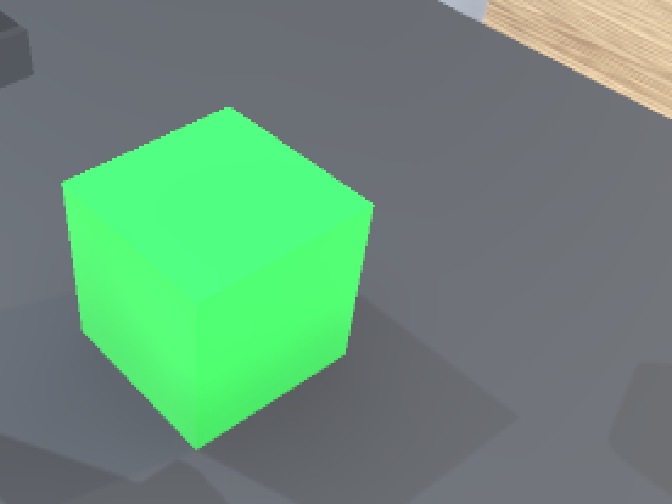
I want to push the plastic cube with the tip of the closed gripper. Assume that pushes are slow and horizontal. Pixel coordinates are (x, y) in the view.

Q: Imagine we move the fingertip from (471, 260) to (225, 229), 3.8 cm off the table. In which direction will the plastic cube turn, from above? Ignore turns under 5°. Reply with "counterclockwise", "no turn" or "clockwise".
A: counterclockwise
